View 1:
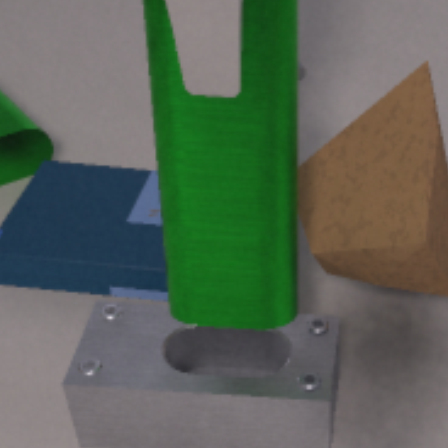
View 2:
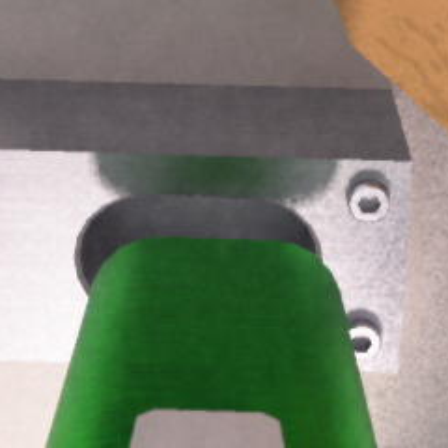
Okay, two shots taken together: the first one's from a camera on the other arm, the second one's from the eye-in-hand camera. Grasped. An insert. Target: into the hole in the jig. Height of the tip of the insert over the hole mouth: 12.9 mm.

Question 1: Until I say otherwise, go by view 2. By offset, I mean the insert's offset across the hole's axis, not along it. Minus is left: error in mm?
2 mm
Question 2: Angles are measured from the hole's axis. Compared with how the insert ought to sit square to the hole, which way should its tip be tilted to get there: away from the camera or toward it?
Toward it
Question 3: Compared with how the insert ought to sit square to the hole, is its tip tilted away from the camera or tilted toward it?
Away from the camera
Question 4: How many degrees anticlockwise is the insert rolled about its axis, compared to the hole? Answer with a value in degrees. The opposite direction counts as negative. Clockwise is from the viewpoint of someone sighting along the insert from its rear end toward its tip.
0
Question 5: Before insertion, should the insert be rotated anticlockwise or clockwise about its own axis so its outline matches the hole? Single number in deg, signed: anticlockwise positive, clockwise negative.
0
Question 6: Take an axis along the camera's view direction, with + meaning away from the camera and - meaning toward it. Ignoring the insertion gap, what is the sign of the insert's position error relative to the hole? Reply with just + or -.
-
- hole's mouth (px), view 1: [227, 349]
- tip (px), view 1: [234, 309]
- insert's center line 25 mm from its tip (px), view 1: [230, 216]
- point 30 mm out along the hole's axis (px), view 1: [218, 256]
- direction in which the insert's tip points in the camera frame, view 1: [-0.06, 0.84, 0.54]
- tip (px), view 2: [215, 308]
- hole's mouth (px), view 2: [198, 261]
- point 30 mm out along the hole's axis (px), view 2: [192, 397]
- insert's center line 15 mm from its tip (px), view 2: [214, 355]
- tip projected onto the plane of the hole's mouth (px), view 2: [216, 256]
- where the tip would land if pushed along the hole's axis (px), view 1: [237, 347]
